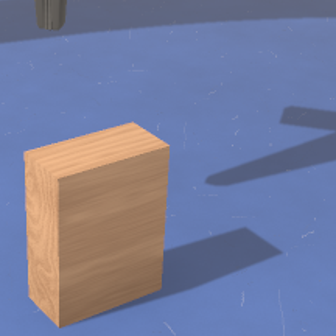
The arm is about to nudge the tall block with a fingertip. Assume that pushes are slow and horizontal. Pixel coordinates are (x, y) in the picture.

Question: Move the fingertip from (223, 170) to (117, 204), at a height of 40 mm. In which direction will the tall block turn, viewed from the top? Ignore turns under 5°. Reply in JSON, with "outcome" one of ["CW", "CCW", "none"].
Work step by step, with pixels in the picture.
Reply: In the picture, it goes mostly left.
The center of mass is at (96, 224). Projected to the push's height, it's at (96, 211).
The push's line passes through the center of mass.
Pushing left, through the center of mass, slides it with almost no turn.
Answer: {"outcome": "none"}
